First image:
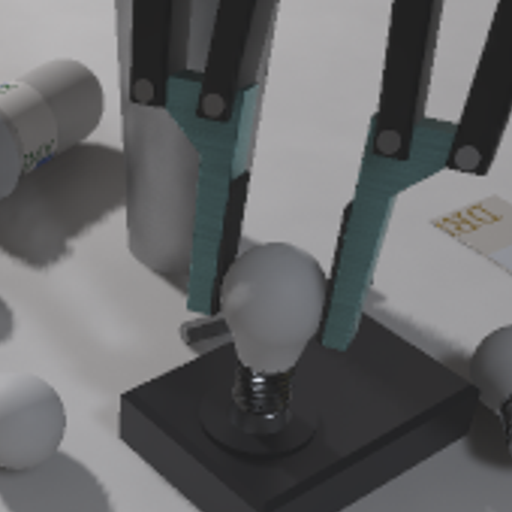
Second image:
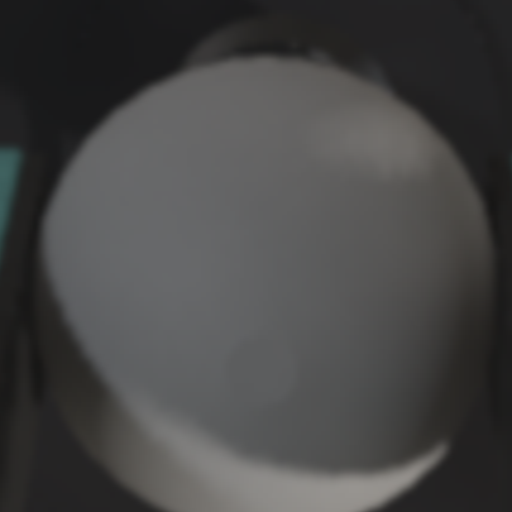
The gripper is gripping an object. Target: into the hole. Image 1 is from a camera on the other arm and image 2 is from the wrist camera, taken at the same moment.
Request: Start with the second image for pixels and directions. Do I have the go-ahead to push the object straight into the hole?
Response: Yes. It's lined up and straight, so slide it straight in.
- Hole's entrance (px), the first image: (258, 413)
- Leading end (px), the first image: (261, 400)
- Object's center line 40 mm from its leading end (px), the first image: (280, 254)
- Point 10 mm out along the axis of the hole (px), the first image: (262, 380)
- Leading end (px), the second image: (274, 146)
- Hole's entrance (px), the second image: (280, 130)
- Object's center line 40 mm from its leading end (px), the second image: (261, 365)
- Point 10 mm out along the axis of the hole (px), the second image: (278, 171)
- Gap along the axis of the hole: 4.1 mm
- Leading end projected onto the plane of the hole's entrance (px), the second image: (275, 130)
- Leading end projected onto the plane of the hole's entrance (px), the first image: (260, 413)
